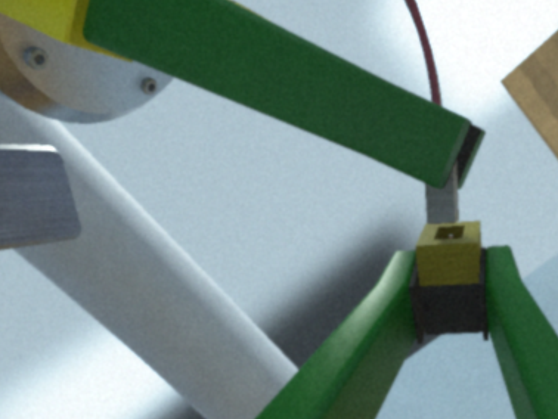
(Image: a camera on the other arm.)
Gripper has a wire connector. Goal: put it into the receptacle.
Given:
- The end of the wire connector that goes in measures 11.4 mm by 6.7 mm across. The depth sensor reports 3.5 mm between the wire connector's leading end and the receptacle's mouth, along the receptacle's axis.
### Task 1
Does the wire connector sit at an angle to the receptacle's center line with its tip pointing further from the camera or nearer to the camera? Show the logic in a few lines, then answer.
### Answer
If it were straight, the wire connector would be seen about 75° from end-on
It's seen about 87° from end-on
Its back end leans 87 - 75 = 12° further from the camera, so its tip points nearer to the camera
=> nearer

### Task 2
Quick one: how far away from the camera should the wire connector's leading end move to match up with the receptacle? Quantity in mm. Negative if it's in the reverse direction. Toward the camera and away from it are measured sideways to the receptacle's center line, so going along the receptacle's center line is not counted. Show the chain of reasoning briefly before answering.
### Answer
Tip at (443, 222), receptacle at (449, 232)
Gap along the axis ≈ 3.5 mm
Pushed straight in, it lands at (445, 236)
Its miss has a component of 3.4 px nearer to the camera
Scale that way ≈ 1.11 px/mm
Offset = 3.4 / 1.11 = 3.1 mm
=> 3.1

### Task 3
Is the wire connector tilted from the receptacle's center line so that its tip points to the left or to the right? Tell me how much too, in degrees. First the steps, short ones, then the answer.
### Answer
Tip at (443, 222)
10 mm back along its center line: (441, 181)
If it were straight, that would be at (439, 181)
The difference has a component of 1.8 px to the right
At about 4.17 px/mm, that's 1.8 / 4.17 = 0.4 mm
Its back end leans asin(0.4 / 10) = 2° that way, so its tip points to the left
=> left, 2 degrees

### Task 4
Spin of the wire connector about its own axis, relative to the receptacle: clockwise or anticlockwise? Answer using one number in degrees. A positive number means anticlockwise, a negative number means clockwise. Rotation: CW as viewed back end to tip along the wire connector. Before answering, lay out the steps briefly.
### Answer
Across its tip, its midline runs from (430, 223) to (457, 222)
Matched to the receptacle, that would run from (430, 223) to (457, 222)
So it's rolled about 0°
=> 0

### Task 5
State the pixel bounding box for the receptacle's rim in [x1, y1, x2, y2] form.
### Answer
[433, 225, 464, 240]

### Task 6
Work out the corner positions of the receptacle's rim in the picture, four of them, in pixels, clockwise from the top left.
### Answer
(438, 226), (464, 225), (462, 238), (433, 240)
